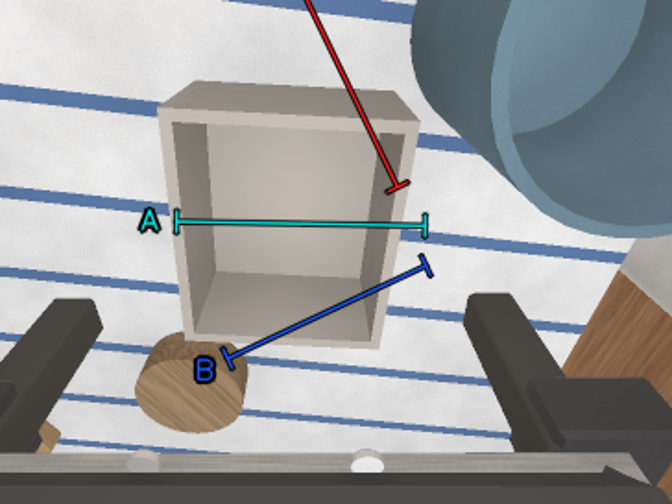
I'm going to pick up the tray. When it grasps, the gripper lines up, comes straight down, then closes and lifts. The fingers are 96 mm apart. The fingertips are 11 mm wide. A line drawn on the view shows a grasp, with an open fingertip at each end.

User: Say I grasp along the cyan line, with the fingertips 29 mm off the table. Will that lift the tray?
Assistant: Yes.
